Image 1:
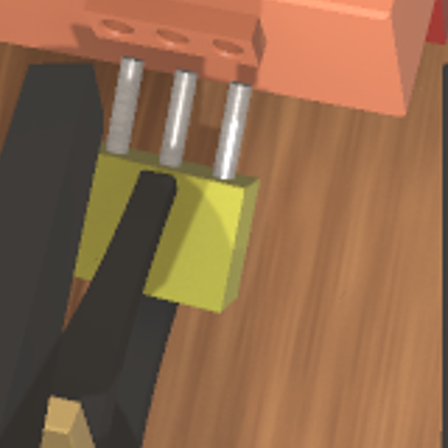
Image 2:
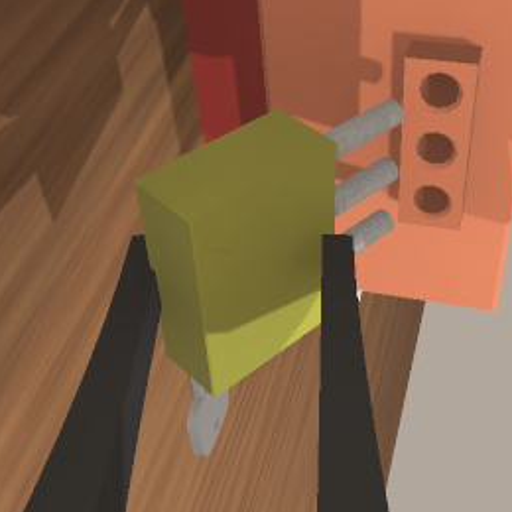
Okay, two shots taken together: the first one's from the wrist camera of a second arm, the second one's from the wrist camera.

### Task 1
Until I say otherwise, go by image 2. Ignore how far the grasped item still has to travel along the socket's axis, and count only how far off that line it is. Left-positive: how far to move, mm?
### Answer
-7.0 mm

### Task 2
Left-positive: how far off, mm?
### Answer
7.0 mm

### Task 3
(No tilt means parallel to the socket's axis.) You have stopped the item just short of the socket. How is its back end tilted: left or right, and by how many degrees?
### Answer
Left, 31.4°

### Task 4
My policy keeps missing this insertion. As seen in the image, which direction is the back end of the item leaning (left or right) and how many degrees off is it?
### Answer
Left, 31.4 degrees

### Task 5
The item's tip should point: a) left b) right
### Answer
a

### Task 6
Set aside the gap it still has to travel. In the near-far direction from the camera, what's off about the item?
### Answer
It's too far from the camera.

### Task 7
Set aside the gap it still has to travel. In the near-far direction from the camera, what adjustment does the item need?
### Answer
Move it nearer the camera.
